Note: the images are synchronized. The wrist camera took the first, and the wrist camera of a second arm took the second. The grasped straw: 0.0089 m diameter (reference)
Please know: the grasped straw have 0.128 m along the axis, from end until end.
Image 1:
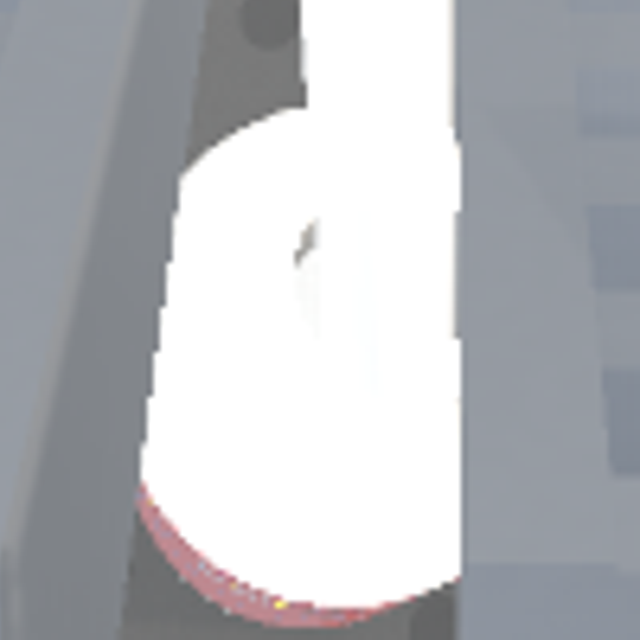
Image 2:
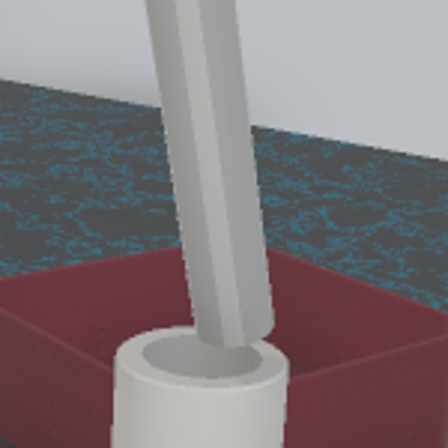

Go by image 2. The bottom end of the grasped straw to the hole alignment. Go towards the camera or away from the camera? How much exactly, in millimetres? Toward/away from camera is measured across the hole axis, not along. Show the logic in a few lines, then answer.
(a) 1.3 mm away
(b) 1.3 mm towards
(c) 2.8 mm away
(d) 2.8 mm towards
Leading end at (234, 325), hole at (202, 355)
Gap along the axis ≈ 2.9 mm
Pushed straight in, it lands at (233, 348)
Its miss has a component of 8.8 px away from the camera
Scale that way ≈ 3.18 px/mm
Offset = 8.8 / 3.18 = 2.8 mm
=> d
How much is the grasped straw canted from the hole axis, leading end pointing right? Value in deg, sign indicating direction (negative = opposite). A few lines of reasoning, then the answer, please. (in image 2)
Leading end at (234, 325)
30 mm back along its center line: (200, 80)
If it were straight, that would be at (252, 60)
The difference has a component of 49.4 px left
At about 9.57 px/mm, that's 49.4 / 9.57 = 5.2 mm
Its rear end leans asin(5.2 / 30) = 10° that way, so its leading end points right
=> 10
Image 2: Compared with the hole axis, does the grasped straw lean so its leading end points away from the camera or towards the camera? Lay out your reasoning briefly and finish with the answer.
If it were straight, the grasped straw would be seen about 70° from end-on
It's seen about 57° from end-on
Its rear end leans 70 - 57 = 13° towards the camera, so its leading end points away from the camera
=> Away
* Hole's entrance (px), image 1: (385, 273)
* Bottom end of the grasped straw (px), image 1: (387, 334)
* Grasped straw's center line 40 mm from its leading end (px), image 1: (378, 69)
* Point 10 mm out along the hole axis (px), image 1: (394, 255)
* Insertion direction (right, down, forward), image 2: [-0.05, 0.97, 0.25]
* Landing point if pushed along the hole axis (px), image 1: (384, 338)
